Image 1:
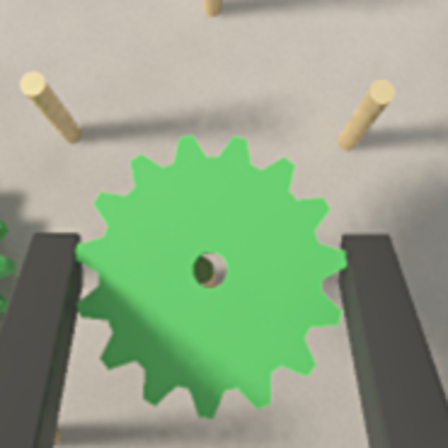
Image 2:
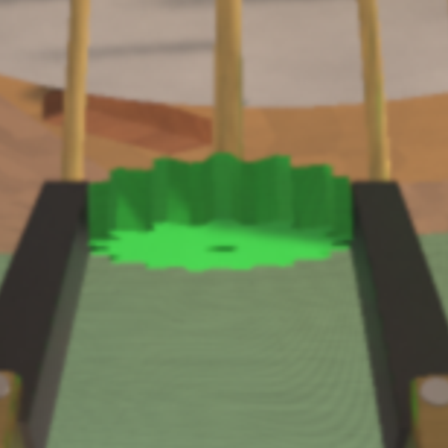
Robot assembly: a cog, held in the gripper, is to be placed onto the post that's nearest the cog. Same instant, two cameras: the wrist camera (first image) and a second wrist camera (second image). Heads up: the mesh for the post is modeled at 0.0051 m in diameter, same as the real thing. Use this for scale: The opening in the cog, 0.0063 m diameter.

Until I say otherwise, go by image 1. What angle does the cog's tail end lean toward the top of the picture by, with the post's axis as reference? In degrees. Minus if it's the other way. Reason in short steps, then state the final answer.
Leading end at x=211, y=270
10 mm back along its center line: x=209, y=269
If it were straight, that would be at x=210, y=267
The difference has a component of 2.7 px toward the bottom of the picture
At about 5.85 px/mm, that's 2.7 / 5.85 = 0.5 mm
Its tail end leans asin(0.5 / 10) = 3° that way, so its leading end points toward the top of the picture
Answer: -3
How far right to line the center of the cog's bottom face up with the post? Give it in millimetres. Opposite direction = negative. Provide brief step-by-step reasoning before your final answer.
Leading end at x=211, y=270, post at x=201, y=270
Gap along the axis ≈ 3.4 mm
Pushed straight on, it lands at x=211, y=270
Its miss has a component of 10.2 px right
Scale that way ≈ 5.2 px/mm
Offset = 10.2 / 5.2 = 2.0 mm
Answer: -2.0
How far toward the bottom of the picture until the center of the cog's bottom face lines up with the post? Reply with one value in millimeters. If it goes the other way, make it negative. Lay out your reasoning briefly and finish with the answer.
Leading end at x=211, y=270, post at x=201, y=270
Gap along the axis ≈ 3.4 mm
Pushed straight on, it lands at x=211, y=270
Its miss has a component of 0.8 px toward the bottom of the picture
Scale that way ≈ 5.43 px/mm
Offset = 0.8 / 5.43 = 0.1 mm
Answer: -0.1
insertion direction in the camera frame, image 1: [0.02, 0.34, 0.94]
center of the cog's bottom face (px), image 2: x=219, y=191
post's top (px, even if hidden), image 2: x=230, y=173
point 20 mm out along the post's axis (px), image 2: x=230, y=282
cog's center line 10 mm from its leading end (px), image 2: x=221, y=245
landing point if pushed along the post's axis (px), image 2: x=219, y=173
